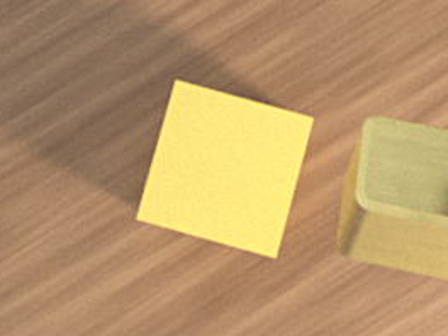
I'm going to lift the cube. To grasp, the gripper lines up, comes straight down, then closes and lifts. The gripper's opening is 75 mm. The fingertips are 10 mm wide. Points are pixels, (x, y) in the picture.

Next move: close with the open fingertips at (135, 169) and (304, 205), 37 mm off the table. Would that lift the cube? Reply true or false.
true
